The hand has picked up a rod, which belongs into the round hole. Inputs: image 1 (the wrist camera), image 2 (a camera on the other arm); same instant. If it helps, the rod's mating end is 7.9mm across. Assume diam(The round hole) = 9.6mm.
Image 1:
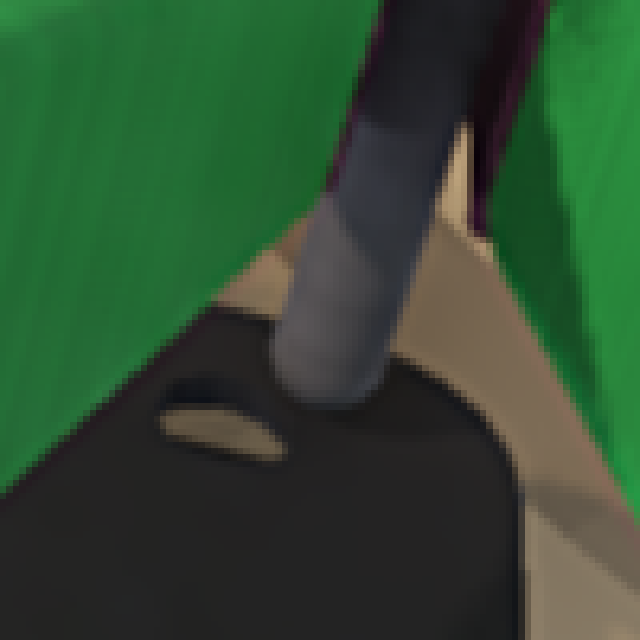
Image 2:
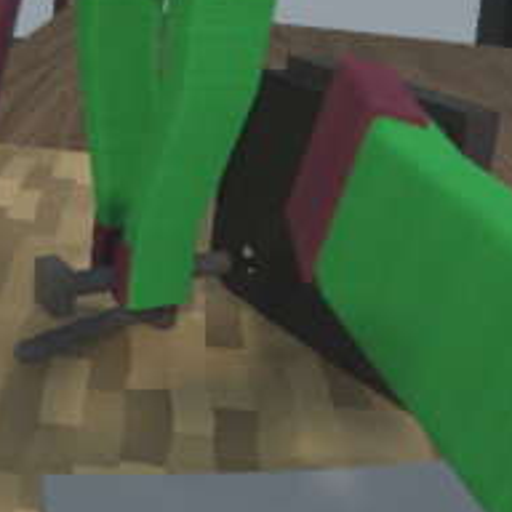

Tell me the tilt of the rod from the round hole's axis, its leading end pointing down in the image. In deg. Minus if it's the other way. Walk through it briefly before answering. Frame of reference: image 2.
Leading end at [231, 260]
50 mm back along its center line: [93, 281]
If it were straight, that would be at [94, 280]
The difference has a component of 1.1 px down in the image
At about 3.28 px/mm, that's 1.1 / 3.28 = 0.3 mm
Its back end leans asin(0.3 / 50) = 0° that way
=> 0
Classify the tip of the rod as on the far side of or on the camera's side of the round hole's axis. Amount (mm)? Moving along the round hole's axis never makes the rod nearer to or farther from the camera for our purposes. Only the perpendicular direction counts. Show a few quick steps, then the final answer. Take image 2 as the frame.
Image 2: leading end at [231, 260], round hole at [245, 259]
Image 1: leading end at [314, 397], round hole at [227, 417]
Let g be the gap along the axis, d the offset away from image 2's camera, and s the offset downward in image 2
s ≈ -0.3 mm
In image 2 it looks 4.7 mm out along the axis: 0.83 g + 0.56 d = 4.7
In image 1 it looks 5.3 mm across the axis (right is positive): 0.88 d - 0.48 s = 5.3
Solving: g = 1.7 mm, d = 5.9 mm
=> Far side, 5.9 mm
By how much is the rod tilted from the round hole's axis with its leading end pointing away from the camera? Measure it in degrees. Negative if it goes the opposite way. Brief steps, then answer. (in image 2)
If it were straight, the rod would be seen about 57° from end-on
It's seen about 57° from end-on
Its back end leans 57 - 57 = 0°
=> 0
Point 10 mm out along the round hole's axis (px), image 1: [265, 289]
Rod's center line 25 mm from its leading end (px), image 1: [418, 71]
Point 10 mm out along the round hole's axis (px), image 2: [219, 263]
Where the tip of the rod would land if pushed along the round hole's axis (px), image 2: [235, 260]
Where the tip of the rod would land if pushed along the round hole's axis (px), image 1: [308, 417]
